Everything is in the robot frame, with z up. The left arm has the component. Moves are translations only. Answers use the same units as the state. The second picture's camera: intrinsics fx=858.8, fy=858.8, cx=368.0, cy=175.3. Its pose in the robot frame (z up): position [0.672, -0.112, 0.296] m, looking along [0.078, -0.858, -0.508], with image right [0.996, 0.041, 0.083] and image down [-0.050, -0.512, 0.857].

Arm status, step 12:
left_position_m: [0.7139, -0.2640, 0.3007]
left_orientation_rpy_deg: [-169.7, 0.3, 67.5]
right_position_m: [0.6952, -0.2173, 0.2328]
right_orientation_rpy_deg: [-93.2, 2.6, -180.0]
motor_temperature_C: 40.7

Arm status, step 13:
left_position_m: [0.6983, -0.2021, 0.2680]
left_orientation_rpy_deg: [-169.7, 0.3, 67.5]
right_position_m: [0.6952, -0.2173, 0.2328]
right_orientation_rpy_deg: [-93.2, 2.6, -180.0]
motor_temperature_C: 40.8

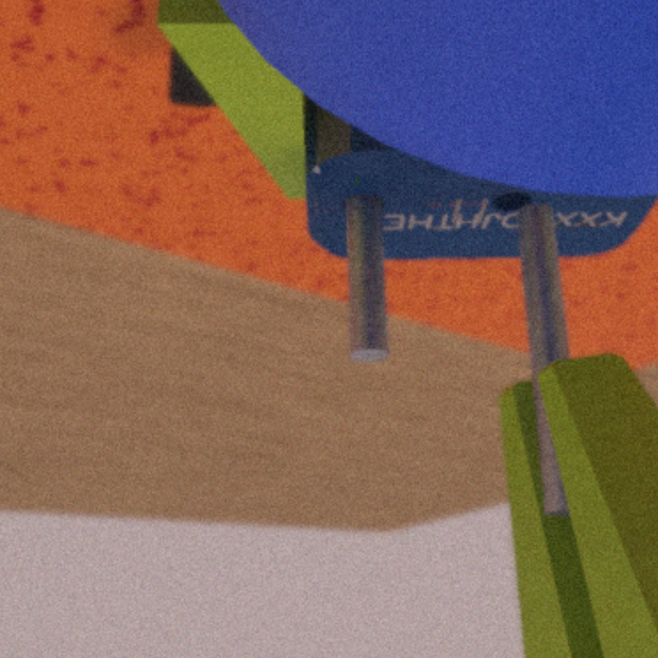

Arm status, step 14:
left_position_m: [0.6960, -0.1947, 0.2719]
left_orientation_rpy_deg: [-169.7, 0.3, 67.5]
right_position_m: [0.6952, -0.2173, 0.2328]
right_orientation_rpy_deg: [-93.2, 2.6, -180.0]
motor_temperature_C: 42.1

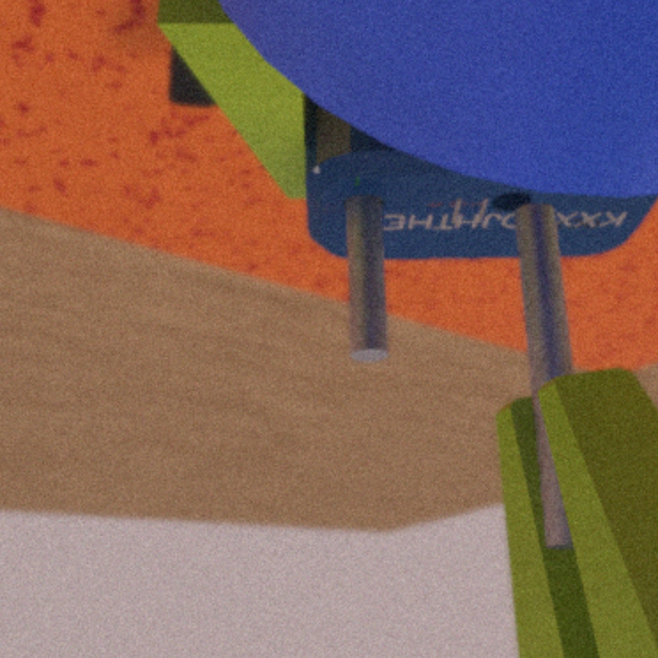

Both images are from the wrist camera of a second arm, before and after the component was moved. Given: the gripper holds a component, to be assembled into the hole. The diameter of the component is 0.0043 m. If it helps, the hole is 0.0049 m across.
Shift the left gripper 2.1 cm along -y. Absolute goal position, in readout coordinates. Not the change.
[0.6960, -0.2157, 0.2719]

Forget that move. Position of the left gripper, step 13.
[0.6983, -0.2021, 0.2680]
